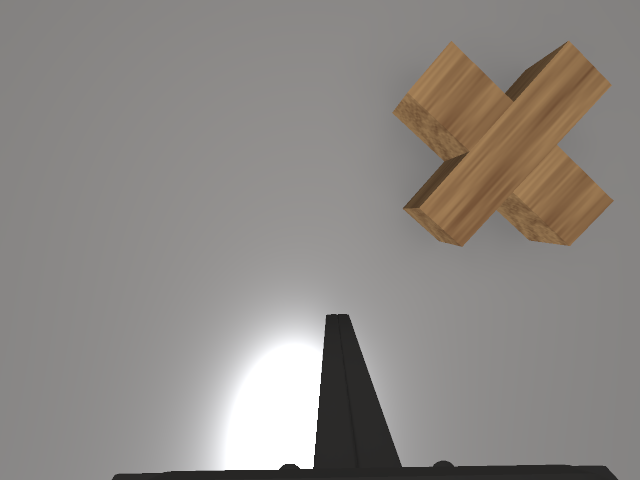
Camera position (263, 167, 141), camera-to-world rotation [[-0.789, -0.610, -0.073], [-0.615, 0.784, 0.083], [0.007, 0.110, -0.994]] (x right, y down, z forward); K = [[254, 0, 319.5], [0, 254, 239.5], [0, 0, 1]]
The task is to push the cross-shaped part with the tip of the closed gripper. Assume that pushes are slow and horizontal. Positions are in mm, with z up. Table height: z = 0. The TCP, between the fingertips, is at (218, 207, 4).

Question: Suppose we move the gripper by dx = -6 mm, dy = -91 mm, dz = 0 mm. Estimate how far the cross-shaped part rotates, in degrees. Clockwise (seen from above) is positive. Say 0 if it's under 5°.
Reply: 0

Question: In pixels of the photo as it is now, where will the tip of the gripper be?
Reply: (452, 194)

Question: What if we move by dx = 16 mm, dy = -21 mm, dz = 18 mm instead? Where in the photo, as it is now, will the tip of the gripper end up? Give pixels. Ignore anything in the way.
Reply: (340, 280)

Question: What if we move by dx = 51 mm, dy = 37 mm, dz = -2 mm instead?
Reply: (226, 313)
